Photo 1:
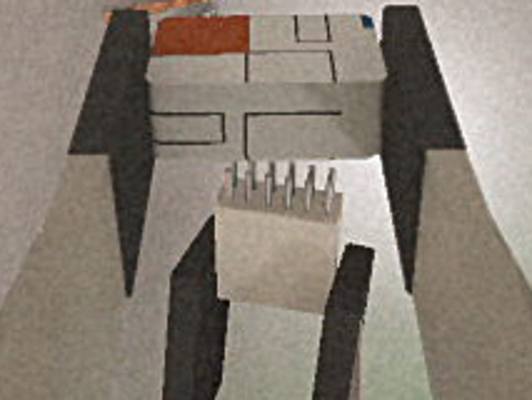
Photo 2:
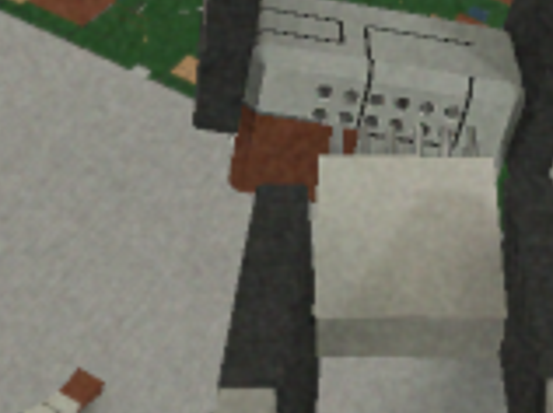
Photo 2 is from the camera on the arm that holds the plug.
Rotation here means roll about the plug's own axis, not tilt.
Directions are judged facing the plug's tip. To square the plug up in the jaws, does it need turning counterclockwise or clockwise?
Clockwise

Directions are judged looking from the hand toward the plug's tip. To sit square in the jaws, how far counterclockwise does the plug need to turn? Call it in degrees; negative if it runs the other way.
+4

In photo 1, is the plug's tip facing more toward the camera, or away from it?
Toward
